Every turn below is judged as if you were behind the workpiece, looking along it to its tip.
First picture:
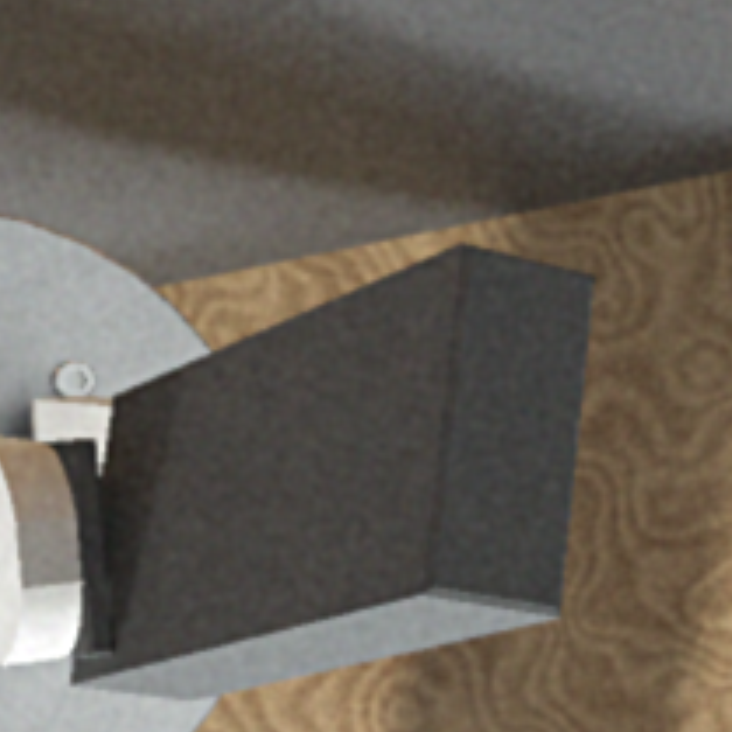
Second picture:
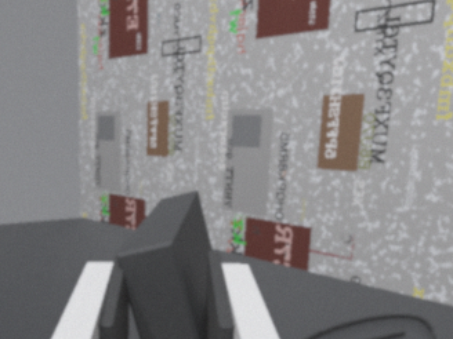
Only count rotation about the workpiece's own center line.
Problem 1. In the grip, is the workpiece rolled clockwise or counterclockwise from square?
counterclockwise
